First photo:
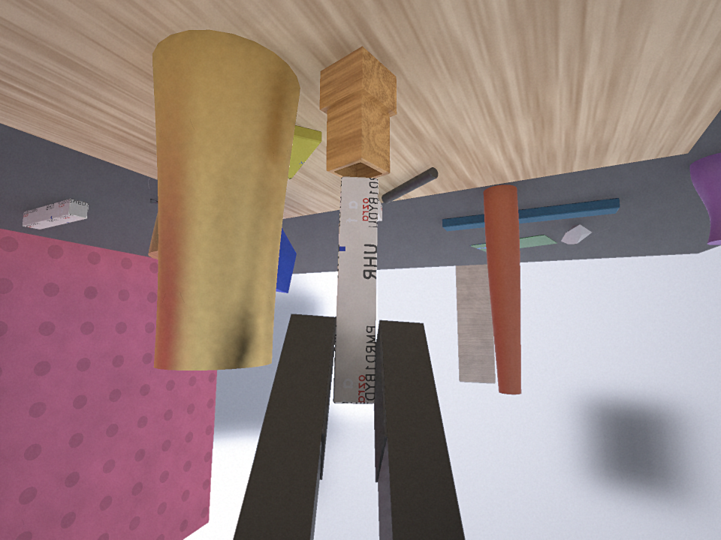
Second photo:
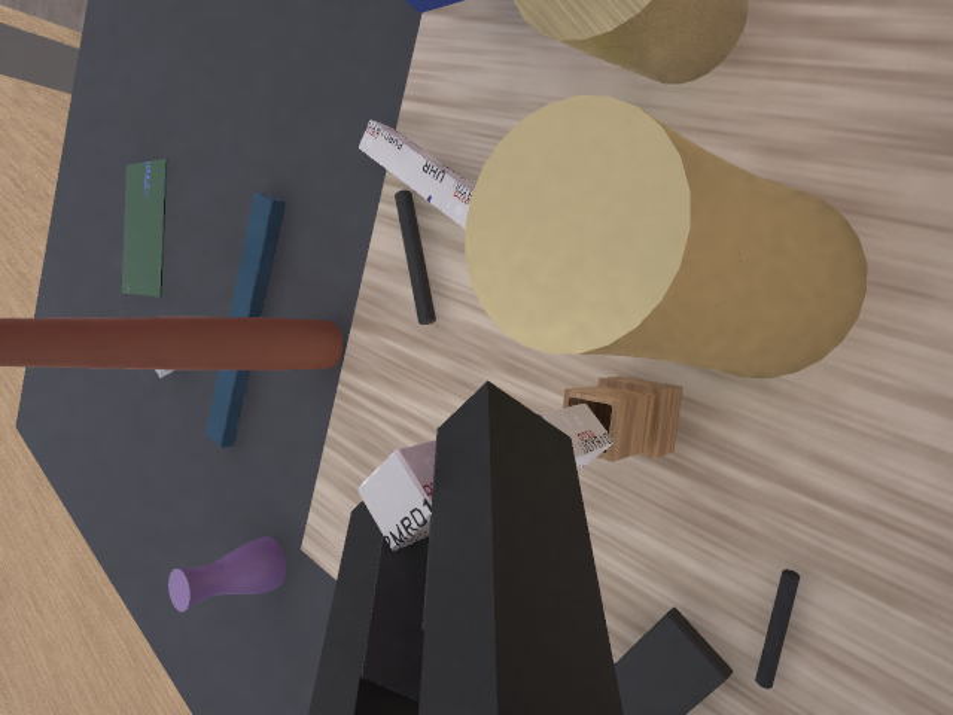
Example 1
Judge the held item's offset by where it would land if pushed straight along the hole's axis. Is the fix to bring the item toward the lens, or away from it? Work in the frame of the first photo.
Away from the lens, 3.0 mm.
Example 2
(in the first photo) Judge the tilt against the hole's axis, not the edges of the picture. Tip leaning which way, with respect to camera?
Away from the camera.
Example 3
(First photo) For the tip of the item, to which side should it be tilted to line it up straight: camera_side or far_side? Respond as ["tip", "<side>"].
["tip", "camera_side"]
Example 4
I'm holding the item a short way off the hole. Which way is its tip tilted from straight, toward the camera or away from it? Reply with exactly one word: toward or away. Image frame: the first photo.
away
